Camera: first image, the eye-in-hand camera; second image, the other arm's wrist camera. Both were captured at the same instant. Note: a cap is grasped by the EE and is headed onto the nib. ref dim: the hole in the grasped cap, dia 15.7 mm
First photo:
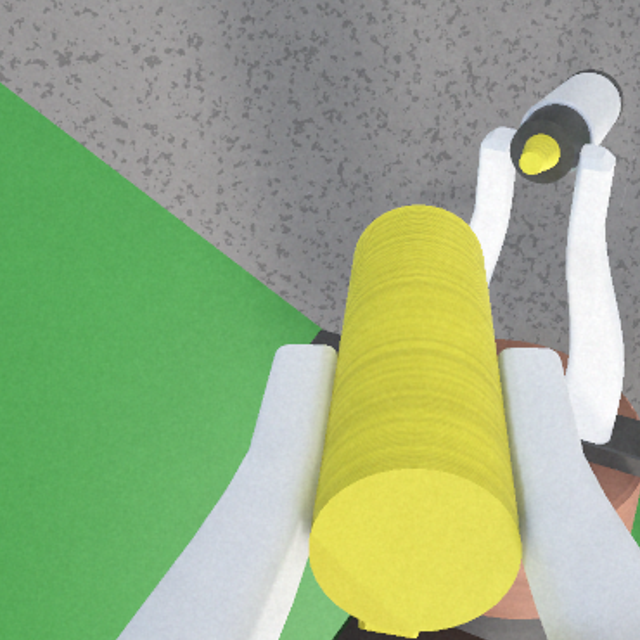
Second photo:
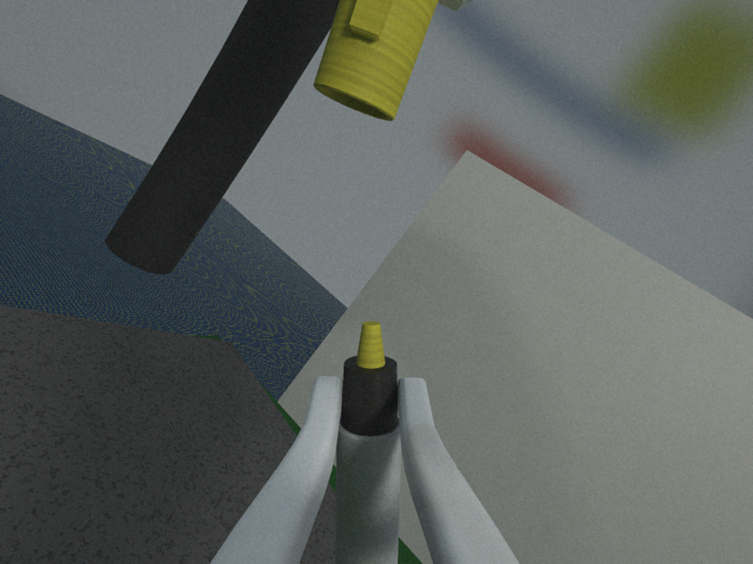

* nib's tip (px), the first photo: (530, 163)
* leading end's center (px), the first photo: (418, 263)
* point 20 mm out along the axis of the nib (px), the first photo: (505, 189)
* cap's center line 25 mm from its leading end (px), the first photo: (417, 365)
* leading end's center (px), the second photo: (354, 104)
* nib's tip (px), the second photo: (371, 323)
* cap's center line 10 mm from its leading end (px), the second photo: (370, 57)
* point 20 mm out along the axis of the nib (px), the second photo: (372, 242)
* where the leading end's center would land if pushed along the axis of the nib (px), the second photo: (351, 327)
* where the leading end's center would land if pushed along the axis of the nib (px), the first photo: (503, 179)
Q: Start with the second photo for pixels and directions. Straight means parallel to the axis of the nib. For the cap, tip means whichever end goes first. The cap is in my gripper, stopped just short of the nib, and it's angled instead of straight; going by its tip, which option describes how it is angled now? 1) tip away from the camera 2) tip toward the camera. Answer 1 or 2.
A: 1
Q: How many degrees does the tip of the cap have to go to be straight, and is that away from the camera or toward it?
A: 7°, toward the camera
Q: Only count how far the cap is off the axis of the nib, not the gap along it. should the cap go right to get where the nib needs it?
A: yes
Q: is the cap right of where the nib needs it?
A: no
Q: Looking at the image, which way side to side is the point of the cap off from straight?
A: Left
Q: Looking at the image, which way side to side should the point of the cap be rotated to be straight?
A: Right
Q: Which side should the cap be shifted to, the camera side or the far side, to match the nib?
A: The far side, 4.3 mm.
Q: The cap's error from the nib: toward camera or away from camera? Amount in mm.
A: Toward camera, 4.3 mm.
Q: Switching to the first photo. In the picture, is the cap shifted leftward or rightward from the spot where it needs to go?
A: It's shifted leftward.
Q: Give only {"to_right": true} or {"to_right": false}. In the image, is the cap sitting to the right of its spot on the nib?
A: {"to_right": false}
